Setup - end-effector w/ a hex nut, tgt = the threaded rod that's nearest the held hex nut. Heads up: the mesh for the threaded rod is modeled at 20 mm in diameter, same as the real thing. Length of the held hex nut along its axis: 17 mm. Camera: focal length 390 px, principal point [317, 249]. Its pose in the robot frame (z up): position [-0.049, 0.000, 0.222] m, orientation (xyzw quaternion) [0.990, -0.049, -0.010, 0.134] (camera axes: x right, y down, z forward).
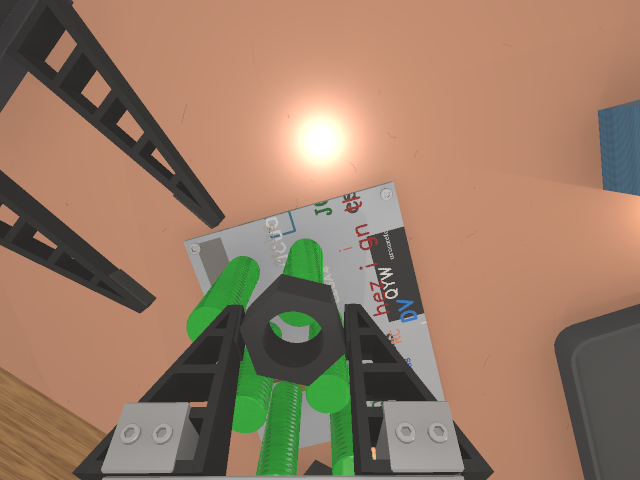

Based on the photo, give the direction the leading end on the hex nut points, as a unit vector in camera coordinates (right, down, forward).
[0.01, -0.27, 0.96]
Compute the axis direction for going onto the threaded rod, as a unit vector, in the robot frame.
[0.00, 0.00, -1.00]
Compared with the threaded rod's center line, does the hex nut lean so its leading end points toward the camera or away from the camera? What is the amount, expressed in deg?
0°
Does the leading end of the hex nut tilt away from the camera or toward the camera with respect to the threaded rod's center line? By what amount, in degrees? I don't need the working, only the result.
0°
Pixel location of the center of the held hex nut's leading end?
[296, 318]
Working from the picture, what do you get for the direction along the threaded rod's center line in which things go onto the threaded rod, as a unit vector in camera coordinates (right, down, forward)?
[0.01, -0.27, 0.96]
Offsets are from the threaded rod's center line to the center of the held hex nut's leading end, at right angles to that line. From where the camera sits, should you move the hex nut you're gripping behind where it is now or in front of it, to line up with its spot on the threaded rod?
In front
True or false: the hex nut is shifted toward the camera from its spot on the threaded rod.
False
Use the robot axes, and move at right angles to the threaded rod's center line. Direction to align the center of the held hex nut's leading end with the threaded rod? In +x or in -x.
+x
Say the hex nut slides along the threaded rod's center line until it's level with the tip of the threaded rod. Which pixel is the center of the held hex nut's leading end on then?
[297, 308]
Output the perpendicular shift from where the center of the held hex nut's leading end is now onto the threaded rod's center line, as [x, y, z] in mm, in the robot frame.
[0.6, 1.2, 0.0]
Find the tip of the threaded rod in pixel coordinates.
[298, 305]
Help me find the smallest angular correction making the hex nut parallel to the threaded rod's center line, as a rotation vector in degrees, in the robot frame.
[0, 0, 0]
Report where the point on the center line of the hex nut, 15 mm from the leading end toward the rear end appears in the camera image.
[293, 337]
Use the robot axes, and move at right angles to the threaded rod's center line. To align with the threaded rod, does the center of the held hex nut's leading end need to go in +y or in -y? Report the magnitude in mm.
+y, 1 mm
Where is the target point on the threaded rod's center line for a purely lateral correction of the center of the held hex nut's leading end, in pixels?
[297, 315]
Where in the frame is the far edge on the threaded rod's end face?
[296, 325]
